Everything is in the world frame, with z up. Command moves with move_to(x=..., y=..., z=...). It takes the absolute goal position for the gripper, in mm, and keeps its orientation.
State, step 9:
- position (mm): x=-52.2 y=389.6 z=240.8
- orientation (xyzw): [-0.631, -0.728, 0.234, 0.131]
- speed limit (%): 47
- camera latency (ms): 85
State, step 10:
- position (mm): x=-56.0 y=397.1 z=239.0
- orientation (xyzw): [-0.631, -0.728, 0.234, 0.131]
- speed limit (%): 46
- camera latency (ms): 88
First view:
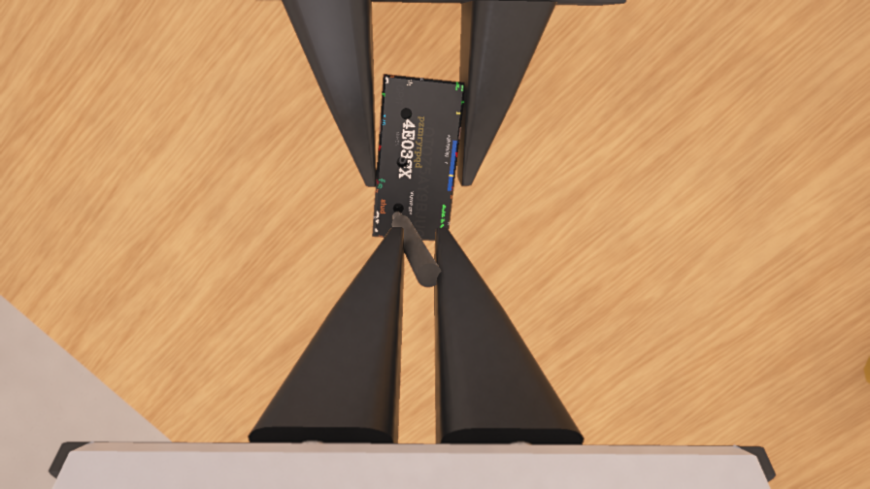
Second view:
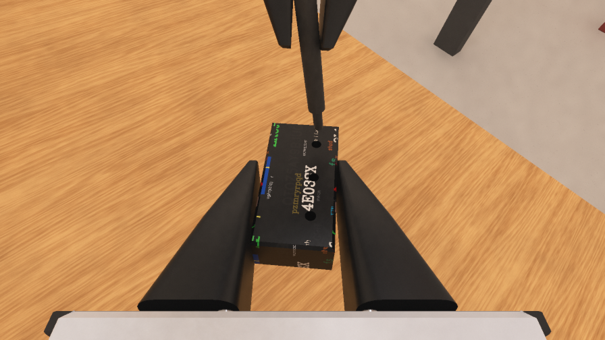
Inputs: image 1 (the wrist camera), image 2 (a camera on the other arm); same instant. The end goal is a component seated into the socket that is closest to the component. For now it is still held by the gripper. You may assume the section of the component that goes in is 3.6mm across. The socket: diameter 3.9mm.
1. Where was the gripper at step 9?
x=-52.2 y=389.6 z=240.8
